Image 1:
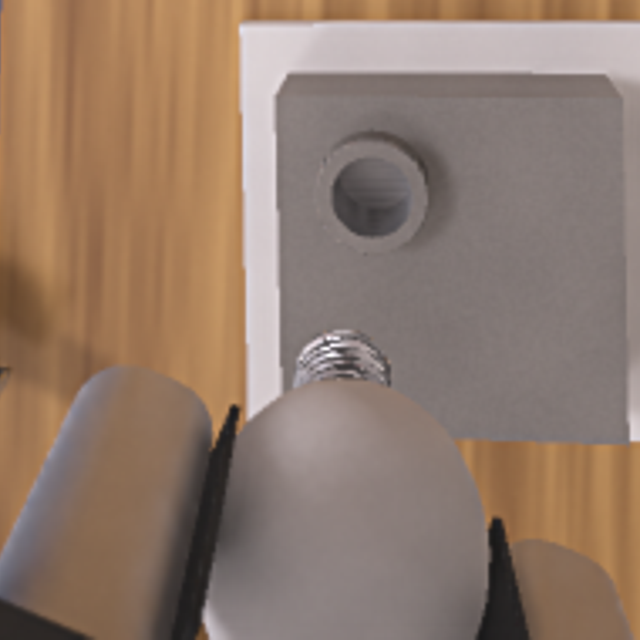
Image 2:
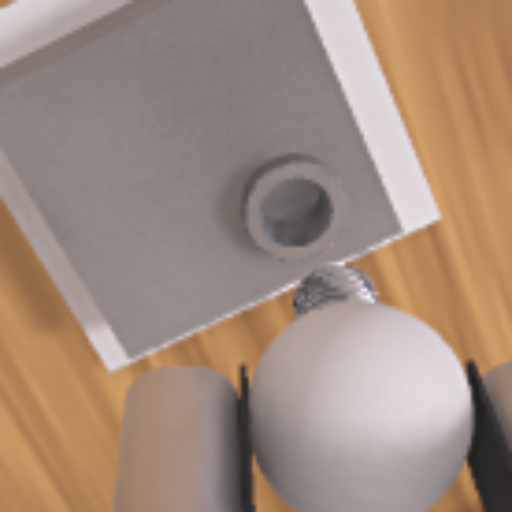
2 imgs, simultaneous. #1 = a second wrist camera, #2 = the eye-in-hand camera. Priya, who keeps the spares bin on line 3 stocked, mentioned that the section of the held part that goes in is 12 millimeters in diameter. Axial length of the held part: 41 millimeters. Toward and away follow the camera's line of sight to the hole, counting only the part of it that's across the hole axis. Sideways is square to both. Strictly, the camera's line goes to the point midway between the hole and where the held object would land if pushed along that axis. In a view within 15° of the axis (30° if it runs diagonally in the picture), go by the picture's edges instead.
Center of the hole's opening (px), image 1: (371, 197)
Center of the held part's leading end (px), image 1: (343, 375)
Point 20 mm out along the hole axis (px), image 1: (362, 251)
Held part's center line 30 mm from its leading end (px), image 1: (342, 566)
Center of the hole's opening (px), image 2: (296, 213)
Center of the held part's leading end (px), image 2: (333, 297)
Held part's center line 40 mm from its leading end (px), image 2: (372, 483)
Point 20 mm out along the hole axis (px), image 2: (315, 261)
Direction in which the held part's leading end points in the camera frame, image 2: [-0.01, -0.48, 0.88]
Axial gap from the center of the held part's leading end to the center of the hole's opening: 42.3 mm
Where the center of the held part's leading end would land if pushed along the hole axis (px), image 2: (288, 187)
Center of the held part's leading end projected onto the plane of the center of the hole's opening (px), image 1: (367, 229)
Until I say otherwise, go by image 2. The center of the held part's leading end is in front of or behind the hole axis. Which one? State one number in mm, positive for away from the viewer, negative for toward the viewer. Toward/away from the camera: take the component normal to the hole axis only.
-5.2
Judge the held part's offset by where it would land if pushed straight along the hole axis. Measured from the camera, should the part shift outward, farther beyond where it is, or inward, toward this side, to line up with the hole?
Outward
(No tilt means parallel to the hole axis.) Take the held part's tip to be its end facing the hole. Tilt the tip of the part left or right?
Left
